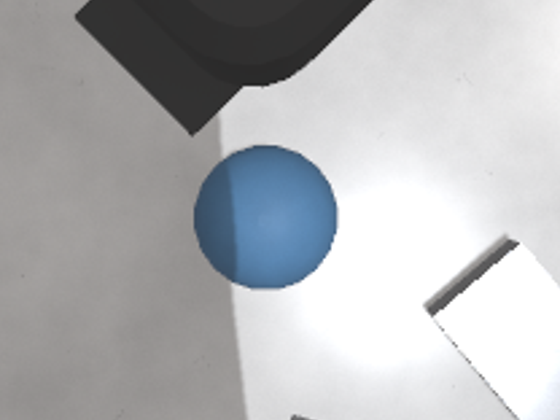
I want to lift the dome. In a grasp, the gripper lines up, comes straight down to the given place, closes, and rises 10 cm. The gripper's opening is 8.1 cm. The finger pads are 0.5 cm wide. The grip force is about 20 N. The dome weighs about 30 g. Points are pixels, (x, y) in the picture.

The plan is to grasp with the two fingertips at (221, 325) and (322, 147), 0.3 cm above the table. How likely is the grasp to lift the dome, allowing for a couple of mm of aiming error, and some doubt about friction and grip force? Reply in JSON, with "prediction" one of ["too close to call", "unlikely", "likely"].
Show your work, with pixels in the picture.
Way in: clear.
The fingers overlap it by 2.6 cm from their tips.
Width at the pads: 5.5 cm
Once gripped, the pads press on it about 10° from head-on.
Weight: about 30 g
Center of mass: (265, 218), 0.6 cm horizontally from the middle of where it's gripped
The pads can hold that.
Answer: {"prediction": "likely"}
